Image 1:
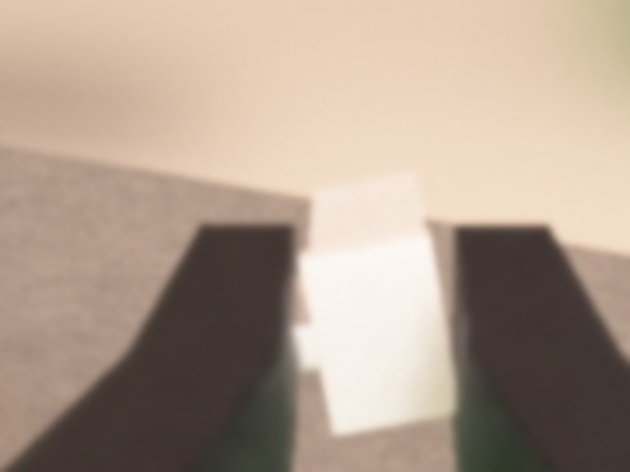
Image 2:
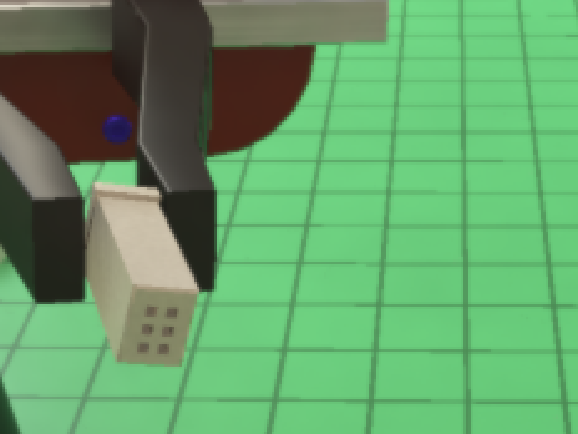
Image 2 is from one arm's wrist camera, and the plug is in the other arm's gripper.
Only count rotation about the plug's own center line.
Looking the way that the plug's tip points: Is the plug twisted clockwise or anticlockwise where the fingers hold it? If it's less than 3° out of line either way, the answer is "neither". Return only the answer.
Anticlockwise
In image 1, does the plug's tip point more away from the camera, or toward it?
Away
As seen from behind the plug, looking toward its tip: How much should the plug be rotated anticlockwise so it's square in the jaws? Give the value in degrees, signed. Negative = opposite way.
-10
